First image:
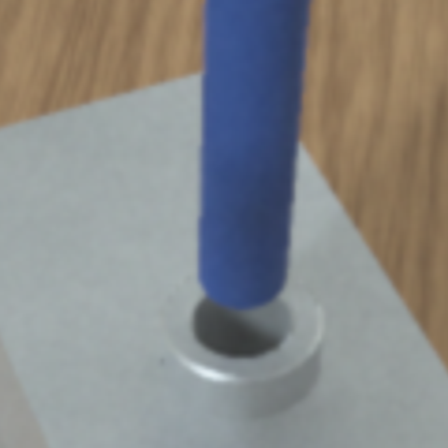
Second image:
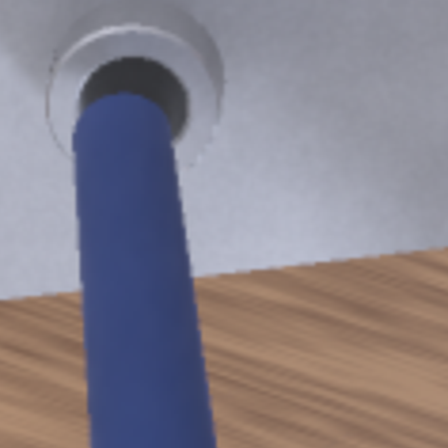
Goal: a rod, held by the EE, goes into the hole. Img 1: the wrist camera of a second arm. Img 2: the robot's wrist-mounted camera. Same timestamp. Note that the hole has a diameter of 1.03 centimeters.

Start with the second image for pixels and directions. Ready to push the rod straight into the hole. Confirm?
No. Tilt the rod's tail end 7.4° left, pivoting on its tip. Then push it straight in.
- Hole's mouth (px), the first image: (241, 318)
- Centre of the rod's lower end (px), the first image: (242, 272)
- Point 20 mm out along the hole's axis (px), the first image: (243, 175)
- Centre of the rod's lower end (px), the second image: (121, 138)
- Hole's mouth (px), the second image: (132, 109)
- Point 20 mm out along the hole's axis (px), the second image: (114, 215)
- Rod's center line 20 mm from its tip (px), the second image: (133, 250)
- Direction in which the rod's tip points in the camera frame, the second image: [0.03, -0.60, 0.80]
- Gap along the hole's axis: 6.2 mm
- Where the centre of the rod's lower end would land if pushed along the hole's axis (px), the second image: (127, 108)
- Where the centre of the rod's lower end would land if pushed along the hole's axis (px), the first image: (242, 314)
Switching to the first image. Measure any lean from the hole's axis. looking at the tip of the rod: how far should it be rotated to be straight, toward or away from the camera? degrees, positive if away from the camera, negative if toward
-7.3°
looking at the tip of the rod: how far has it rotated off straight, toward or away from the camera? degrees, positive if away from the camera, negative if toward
+7.3°
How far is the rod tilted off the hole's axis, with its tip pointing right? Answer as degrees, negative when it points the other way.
-1.5
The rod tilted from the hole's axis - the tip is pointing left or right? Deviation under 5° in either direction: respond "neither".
neither
